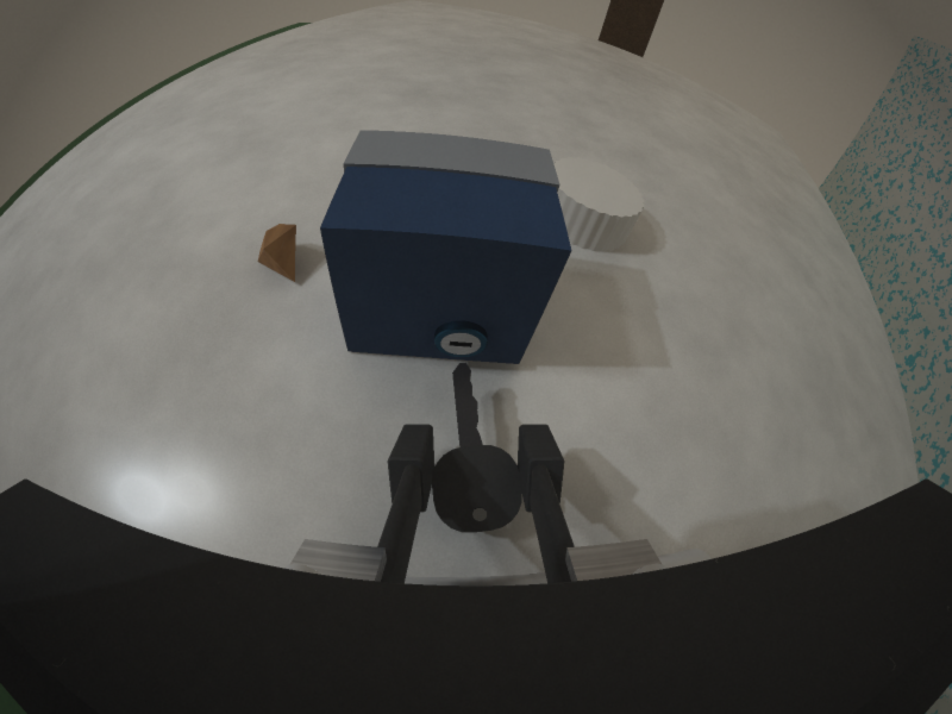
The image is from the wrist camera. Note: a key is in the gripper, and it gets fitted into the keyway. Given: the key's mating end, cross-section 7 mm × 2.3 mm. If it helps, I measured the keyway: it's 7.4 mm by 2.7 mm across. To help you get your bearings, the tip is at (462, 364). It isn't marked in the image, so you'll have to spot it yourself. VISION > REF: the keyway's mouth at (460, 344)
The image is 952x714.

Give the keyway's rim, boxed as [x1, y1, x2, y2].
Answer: [449, 341, 472, 347]

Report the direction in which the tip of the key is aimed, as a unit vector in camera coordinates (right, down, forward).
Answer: [-0.11, -0.88, 0.45]

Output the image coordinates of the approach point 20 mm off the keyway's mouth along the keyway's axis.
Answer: (459, 400)

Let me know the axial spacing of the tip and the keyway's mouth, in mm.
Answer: 7.6 mm

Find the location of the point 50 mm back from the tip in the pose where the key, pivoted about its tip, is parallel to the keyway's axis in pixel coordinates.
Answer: (460, 526)

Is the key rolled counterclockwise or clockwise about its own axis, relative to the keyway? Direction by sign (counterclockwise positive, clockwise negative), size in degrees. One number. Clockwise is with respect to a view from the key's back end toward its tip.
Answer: 8

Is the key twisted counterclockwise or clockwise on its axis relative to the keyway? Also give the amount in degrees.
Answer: Counterclockwise, 8°

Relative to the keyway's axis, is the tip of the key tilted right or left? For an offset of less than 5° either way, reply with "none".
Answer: Left

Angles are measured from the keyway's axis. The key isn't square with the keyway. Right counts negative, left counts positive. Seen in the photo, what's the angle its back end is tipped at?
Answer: -7°

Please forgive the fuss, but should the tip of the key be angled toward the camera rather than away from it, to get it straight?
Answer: No
